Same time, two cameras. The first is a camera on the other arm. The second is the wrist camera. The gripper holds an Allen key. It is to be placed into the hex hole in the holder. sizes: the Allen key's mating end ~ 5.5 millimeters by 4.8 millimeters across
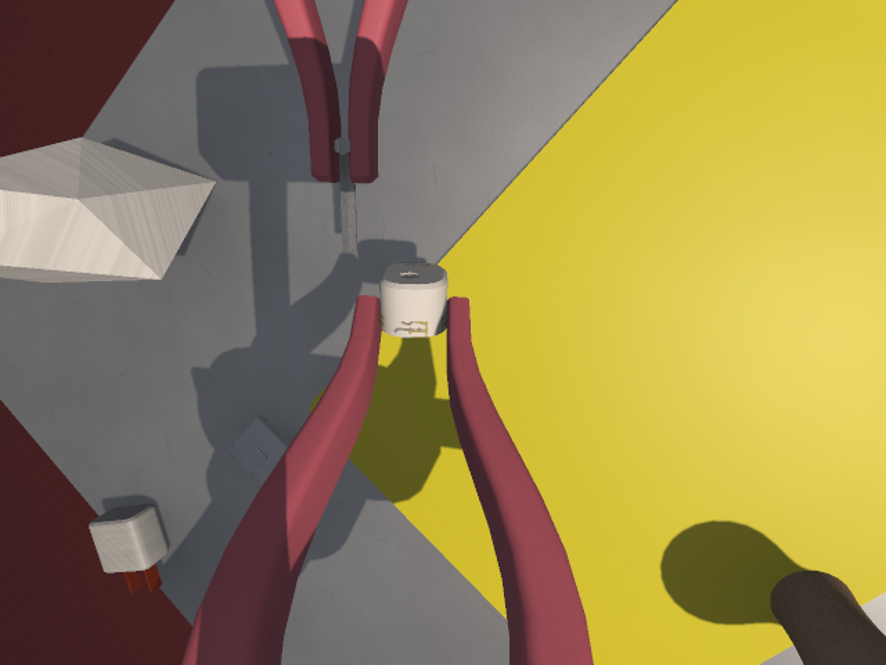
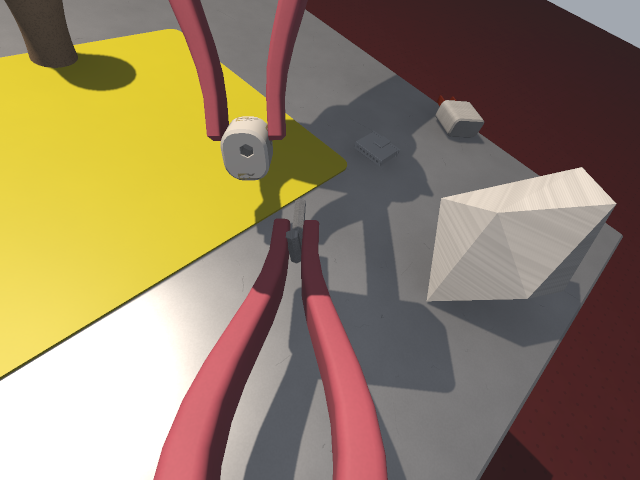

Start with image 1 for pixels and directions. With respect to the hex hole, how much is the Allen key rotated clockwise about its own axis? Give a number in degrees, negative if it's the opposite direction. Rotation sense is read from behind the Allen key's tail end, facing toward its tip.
-4

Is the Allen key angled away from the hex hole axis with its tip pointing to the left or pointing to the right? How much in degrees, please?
left, 1 deg

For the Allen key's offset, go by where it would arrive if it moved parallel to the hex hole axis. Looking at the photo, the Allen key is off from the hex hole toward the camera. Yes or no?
No

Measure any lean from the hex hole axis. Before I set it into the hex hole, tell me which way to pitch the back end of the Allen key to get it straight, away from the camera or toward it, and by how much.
Toward the camera by 7°

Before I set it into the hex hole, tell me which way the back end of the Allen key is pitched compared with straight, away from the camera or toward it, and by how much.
Away from the camera by 7°
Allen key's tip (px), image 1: x=349, y=250
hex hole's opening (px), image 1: x=409, y=275
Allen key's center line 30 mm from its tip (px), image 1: x=346, y=158
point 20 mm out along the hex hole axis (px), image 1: x=408, y=207
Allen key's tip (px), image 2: x=300, y=202
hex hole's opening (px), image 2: x=246, y=151
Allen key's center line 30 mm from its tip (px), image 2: x=296, y=248
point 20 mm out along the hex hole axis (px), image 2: x=237, y=173
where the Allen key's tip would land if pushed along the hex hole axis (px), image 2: x=300, y=201
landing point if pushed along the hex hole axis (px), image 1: x=349, y=251

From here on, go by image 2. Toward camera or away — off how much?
18.7 mm away from the camera.

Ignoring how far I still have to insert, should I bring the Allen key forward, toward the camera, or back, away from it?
I should bring it forward.

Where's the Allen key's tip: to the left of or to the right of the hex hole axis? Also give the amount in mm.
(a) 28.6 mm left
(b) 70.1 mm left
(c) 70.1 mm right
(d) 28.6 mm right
d
